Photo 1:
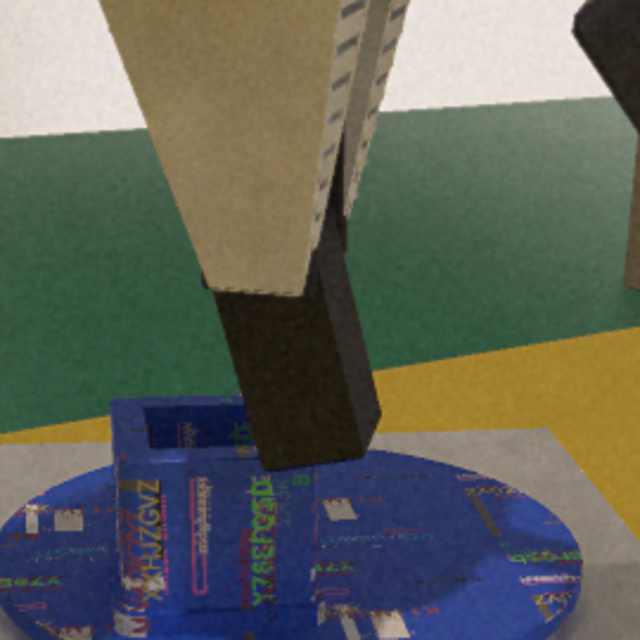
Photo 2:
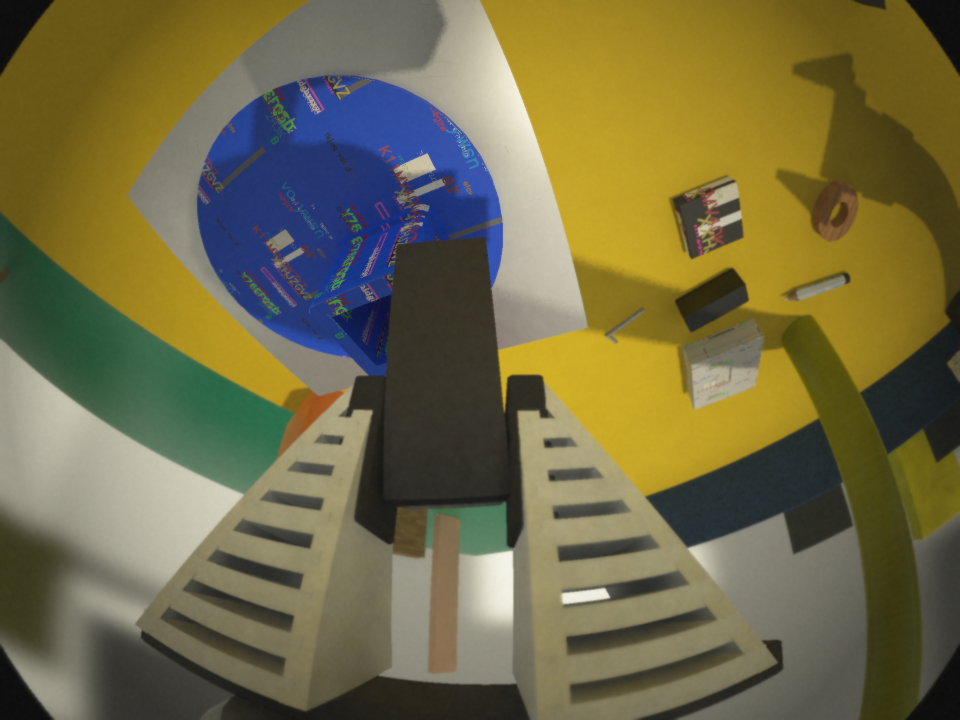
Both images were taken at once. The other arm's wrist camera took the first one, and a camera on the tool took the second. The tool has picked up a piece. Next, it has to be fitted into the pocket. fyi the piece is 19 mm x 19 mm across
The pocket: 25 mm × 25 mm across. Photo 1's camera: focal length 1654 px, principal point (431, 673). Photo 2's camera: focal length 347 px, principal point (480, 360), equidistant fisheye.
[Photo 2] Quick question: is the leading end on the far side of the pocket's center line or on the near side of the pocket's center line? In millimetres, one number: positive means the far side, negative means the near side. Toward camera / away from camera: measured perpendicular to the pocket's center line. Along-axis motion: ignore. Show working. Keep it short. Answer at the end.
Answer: Photo 2: leading end at (445, 266), pocket at (386, 332)
Photo 1: leading end at (325, 447), pocket at (210, 425)
Let g be the gap along the axis, d the offset away from photo 2's camera, and s the offset to the right in photo 2
s ≈ 11.3 mm
In photo 2 it looks -18.5 mm out along the axis: 0.74 g + 0.67 d - 0.05 s = -18.5
In photo 1 it looks 20.8 mm across the axis (right is positive): -0.83 d - 0.56 s = 20.8
Solving: g = 5.4 mm, d = -32.7 mm
=> -32.7
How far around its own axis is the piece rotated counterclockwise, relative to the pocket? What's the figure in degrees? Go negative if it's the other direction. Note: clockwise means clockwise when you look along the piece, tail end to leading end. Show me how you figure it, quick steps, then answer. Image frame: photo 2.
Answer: Across its leading end, its midline runs from (409, 269) to (481, 263)
Matched to the pocket, that would run from (413, 276) to (479, 255)
So it's rolled about 20° clockwise
=> -20
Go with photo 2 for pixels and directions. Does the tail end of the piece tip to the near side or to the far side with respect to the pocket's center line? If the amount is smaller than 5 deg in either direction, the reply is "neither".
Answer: far side
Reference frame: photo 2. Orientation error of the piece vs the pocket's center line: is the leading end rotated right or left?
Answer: left
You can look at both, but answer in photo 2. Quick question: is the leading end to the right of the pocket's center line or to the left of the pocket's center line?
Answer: right
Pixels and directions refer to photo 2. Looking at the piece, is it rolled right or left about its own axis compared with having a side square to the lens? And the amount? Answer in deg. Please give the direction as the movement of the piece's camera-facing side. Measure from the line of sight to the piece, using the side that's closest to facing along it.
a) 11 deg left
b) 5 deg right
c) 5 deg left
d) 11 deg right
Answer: c
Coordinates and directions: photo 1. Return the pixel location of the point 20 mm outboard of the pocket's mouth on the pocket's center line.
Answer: (208, 326)
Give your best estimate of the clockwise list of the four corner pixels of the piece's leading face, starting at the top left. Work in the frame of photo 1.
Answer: (290, 435), (377, 422), (361, 459), (270, 472)
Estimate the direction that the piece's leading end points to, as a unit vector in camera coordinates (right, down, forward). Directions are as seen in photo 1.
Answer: [0.21, 0.85, 0.48]
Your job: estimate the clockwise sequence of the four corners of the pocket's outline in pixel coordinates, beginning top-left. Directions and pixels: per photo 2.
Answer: (332, 317), (400, 290), (440, 348), (376, 365)
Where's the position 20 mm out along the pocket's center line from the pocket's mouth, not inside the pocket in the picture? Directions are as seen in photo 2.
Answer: (373, 385)
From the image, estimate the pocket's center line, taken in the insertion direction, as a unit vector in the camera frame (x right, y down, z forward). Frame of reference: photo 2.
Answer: [0.01, -0.77, 0.64]
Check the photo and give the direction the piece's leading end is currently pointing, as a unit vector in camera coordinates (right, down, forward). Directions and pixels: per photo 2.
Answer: [-0.07, -0.90, 0.44]
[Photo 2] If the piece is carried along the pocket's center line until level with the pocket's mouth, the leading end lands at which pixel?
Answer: (446, 253)
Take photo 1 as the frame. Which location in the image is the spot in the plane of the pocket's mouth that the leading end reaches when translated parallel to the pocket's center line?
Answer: (324, 475)
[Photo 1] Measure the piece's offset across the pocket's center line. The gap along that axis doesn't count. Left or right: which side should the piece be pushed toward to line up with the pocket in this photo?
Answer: left
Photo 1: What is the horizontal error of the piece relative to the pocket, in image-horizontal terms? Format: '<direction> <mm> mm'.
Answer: right 21.7 mm
